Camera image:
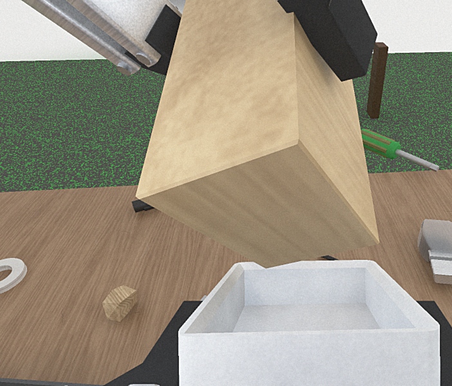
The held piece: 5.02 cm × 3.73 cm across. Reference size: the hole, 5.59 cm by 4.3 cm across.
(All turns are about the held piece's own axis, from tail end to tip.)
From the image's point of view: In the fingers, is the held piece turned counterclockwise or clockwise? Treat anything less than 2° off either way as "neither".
Clockwise
